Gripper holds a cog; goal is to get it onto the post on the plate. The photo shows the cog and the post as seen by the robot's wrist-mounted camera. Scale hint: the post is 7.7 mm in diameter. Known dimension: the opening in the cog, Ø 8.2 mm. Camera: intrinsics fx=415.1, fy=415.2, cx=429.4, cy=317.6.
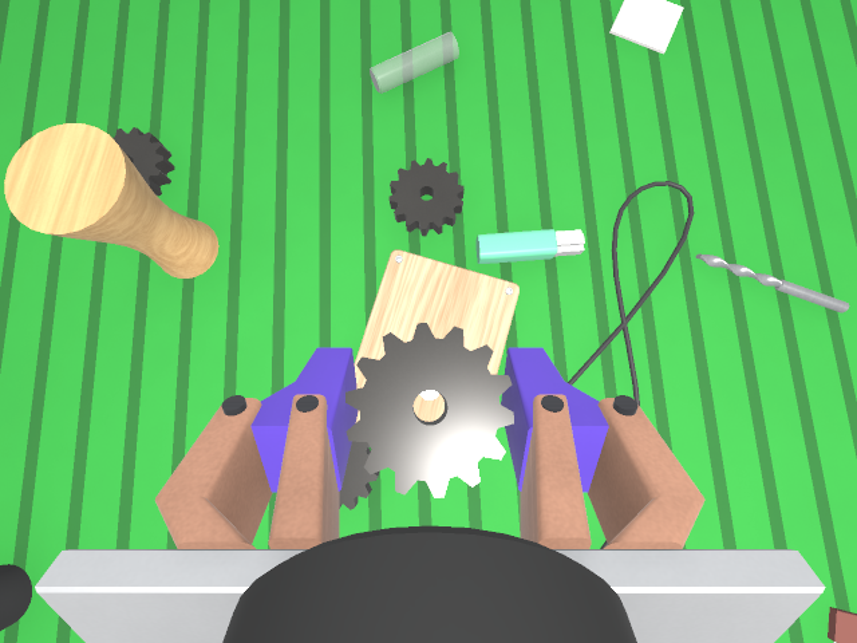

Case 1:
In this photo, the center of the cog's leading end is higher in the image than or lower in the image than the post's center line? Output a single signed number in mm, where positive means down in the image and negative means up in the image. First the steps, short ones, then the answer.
Bottom at [429, 405], post at [429, 389]
Gap along the axis ≈ 40.9 mm
Pushed straight on, it lands at [429, 401]
Its miss has a component of 12.0 px down in the image
Scale that way ≈ 2.83 px/mm
Offset = 12.0 / 2.83 = 4.2 mm
Answer: +4.2
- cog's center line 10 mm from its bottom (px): [430, 407]
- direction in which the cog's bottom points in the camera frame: [-0.03, 0.16, 0.99]
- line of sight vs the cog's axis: 3°
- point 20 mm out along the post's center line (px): [429, 389]
